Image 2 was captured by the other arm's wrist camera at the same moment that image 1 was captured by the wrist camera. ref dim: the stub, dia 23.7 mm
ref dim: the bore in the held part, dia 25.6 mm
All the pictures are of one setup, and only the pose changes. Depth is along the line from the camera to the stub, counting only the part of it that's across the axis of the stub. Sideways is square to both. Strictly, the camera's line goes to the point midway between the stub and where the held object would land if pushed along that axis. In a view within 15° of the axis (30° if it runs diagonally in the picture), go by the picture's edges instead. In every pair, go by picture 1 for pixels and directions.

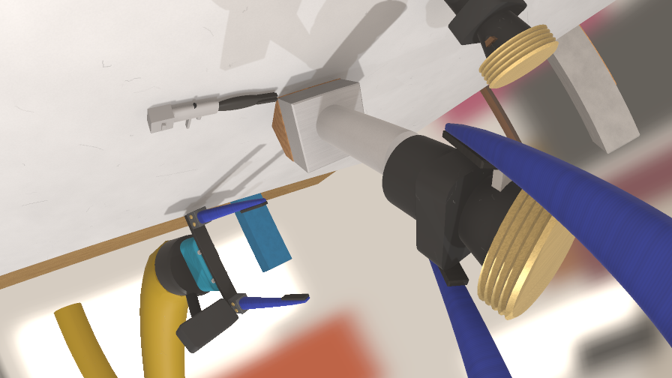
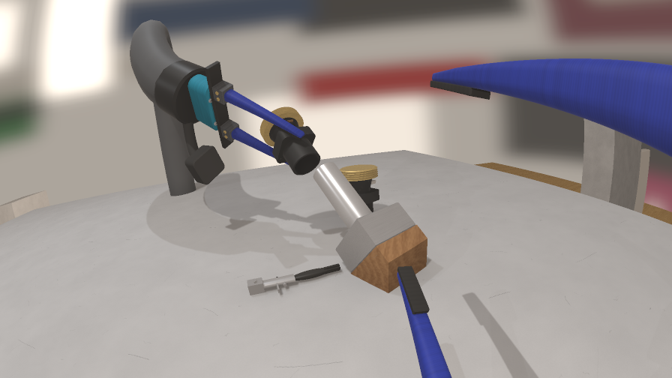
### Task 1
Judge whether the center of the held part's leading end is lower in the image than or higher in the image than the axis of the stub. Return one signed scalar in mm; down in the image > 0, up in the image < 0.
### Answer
4.1
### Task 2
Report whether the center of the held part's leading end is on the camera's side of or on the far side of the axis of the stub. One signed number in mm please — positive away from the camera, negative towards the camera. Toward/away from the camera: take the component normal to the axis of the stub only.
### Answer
-9.3
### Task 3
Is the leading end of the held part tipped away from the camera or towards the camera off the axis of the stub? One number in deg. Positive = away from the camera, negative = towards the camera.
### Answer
-1
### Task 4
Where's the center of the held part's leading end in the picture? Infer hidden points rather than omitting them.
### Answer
(411, 171)
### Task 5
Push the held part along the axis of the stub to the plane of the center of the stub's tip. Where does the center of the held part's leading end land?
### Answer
(387, 158)
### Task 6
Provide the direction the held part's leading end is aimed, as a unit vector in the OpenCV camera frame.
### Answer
[-0.50, -0.39, 0.78]
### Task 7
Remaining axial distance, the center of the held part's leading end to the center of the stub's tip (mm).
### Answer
14.7 mm

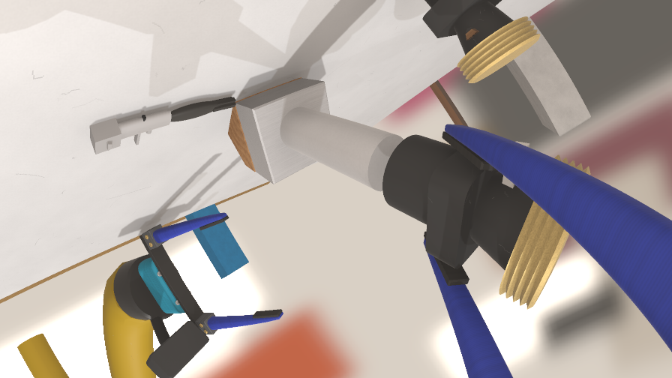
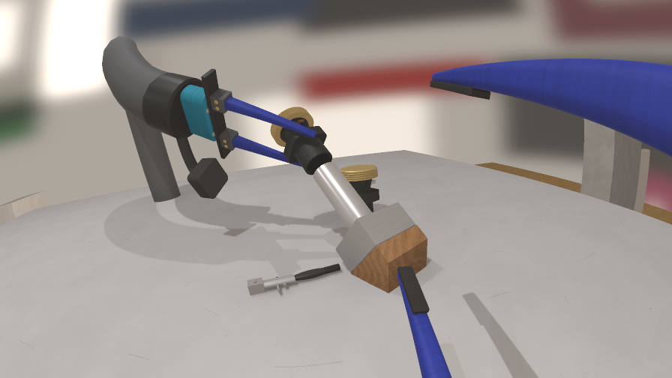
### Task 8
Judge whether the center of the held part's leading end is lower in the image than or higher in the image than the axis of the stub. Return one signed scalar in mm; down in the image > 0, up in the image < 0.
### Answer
0.1
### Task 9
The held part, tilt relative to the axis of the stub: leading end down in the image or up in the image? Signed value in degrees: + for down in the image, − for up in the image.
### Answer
0
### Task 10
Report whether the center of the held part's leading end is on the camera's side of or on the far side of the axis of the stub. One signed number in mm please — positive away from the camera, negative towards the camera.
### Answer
0.1
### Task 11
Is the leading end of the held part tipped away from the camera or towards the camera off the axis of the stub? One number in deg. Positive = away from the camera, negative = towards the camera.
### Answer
0
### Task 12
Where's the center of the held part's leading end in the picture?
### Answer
(407, 171)
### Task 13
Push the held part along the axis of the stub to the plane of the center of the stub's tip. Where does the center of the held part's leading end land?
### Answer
(388, 163)
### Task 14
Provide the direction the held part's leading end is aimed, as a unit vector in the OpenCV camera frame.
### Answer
[-0.63, -0.35, 0.69]
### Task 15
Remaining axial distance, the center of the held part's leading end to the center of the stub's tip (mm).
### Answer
9.6 mm

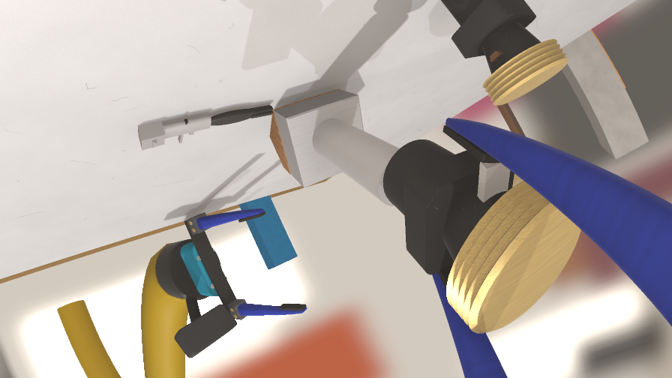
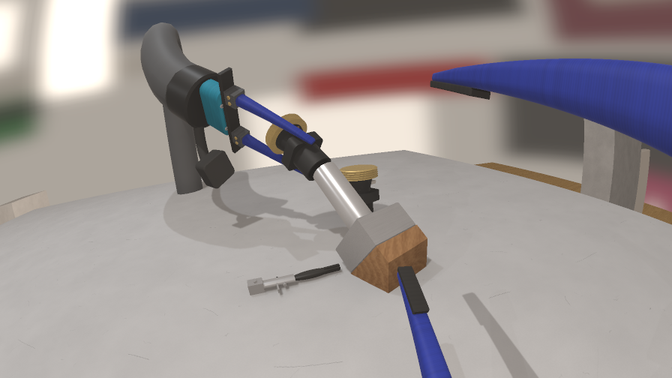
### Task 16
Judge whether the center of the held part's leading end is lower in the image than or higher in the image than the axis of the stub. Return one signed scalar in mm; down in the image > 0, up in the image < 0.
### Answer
-5.2
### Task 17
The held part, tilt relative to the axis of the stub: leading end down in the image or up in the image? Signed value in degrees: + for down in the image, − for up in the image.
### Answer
-5
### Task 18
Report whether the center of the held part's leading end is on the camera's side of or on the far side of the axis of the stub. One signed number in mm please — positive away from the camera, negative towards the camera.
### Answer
-3.3
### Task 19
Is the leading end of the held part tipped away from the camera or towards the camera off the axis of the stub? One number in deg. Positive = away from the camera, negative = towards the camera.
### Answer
6
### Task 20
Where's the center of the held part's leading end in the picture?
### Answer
(415, 174)
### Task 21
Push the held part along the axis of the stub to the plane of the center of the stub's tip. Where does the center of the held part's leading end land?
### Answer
(402, 167)
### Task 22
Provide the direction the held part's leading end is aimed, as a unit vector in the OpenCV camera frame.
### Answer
[-0.34, -0.44, 0.83]
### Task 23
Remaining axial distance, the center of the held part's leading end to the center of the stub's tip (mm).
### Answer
7.9 mm
